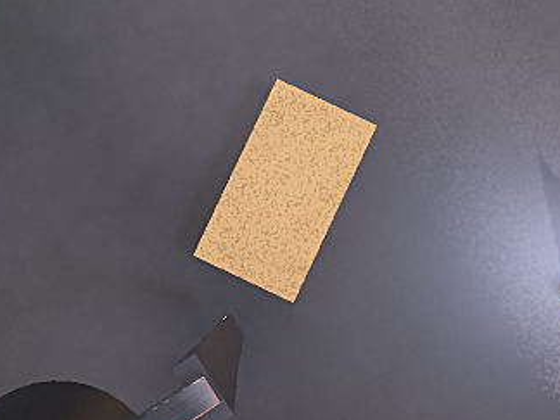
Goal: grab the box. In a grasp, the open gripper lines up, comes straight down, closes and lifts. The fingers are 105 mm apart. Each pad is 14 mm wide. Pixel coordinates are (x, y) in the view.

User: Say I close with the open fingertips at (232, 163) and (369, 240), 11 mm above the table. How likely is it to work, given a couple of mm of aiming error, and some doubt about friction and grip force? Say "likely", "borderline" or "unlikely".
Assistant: likely
